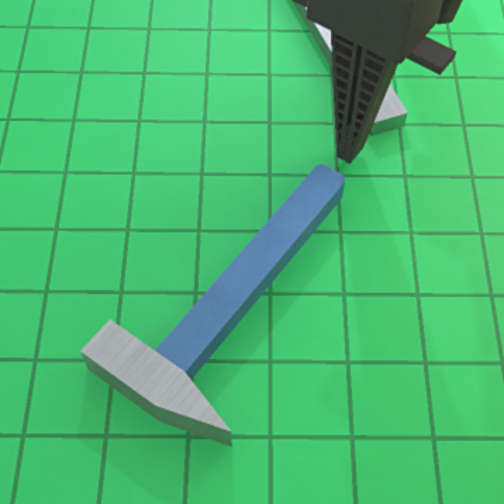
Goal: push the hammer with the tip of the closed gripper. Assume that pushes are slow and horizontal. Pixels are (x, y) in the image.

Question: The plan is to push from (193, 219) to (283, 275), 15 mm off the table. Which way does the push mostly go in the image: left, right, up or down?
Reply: right

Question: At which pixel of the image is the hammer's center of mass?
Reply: (162, 368)

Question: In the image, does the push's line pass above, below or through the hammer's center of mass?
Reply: Above it

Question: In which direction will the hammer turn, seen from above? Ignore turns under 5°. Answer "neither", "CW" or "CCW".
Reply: CW
